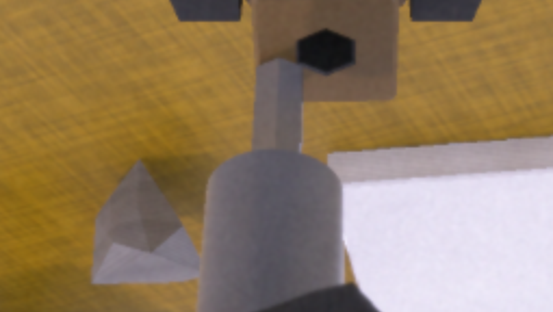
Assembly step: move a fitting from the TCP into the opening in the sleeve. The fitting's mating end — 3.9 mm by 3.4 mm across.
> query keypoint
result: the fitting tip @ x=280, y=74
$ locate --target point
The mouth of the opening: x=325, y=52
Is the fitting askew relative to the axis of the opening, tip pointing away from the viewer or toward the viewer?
Toward
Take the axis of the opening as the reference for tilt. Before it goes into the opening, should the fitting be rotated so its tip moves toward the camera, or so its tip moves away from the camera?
It should be rotated so its tip moves away from the camera.
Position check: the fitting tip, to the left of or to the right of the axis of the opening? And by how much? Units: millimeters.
Left, 3.3 mm
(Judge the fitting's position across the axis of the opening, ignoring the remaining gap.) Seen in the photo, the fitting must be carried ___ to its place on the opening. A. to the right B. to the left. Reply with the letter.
A
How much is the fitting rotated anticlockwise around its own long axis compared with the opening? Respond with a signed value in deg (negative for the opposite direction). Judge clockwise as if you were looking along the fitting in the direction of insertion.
0
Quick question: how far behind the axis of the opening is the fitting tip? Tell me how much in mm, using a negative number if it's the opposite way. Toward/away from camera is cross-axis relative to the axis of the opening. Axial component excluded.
2.1
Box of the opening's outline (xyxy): [298, 31, 352, 73]
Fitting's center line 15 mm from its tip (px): x=272, y=249
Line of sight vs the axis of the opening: 45°
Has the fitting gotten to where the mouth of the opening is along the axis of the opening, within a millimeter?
Yes
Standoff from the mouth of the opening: 0.3 mm
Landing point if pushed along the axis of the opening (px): x=280, y=71
